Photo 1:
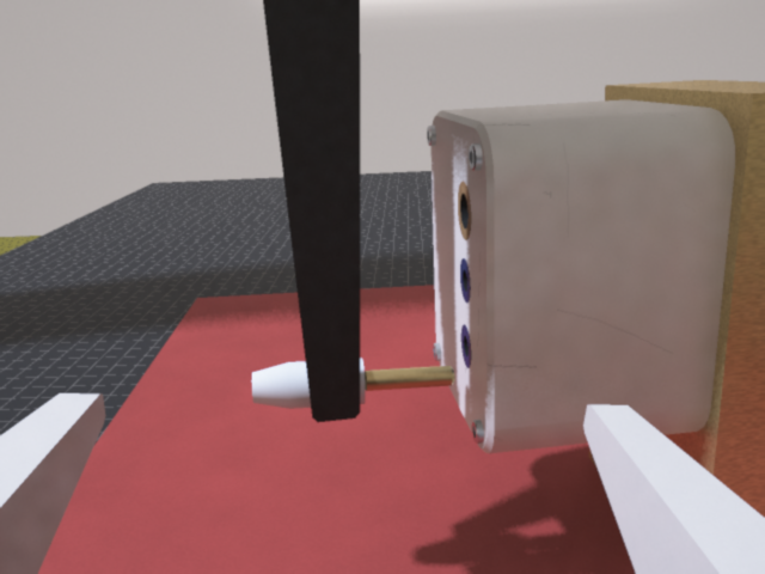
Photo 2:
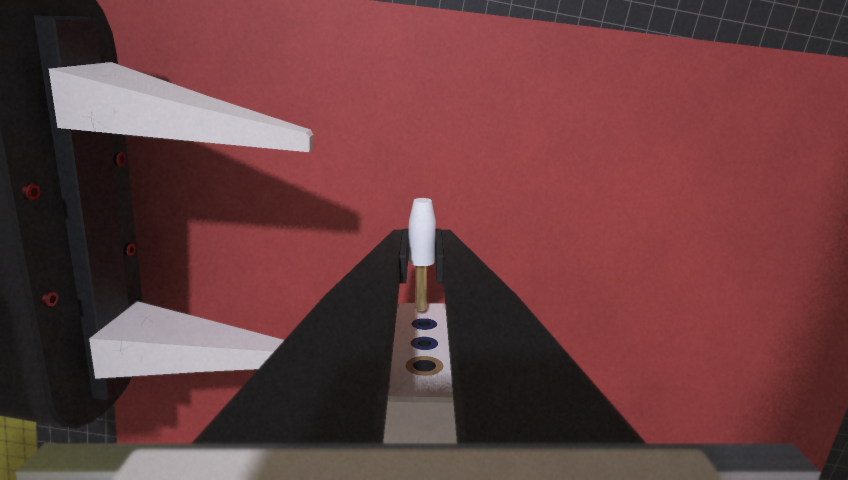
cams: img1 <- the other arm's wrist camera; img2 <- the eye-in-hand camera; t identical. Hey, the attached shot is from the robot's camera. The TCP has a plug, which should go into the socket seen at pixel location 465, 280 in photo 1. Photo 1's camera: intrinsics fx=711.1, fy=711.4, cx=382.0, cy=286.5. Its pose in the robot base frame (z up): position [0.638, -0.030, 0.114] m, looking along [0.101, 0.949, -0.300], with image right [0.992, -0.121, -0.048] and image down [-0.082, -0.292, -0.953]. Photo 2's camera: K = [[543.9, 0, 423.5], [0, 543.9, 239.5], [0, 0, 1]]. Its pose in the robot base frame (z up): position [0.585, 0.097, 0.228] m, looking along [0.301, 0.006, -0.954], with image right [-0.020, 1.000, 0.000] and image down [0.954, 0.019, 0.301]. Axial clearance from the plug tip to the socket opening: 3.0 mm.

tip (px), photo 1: (453, 375)
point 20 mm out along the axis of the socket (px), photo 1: (362, 289)
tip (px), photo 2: (420, 309)
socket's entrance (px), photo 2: (424, 343)
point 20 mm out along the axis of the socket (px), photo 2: (425, 284)
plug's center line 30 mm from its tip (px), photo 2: (422, 227)
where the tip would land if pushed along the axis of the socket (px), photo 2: (420, 316)
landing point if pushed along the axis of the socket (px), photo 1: (468, 374)

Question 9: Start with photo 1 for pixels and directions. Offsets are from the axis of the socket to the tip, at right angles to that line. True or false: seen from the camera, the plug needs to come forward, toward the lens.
True

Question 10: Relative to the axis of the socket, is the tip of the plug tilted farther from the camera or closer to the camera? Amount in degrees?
farther, 0.8 degrees
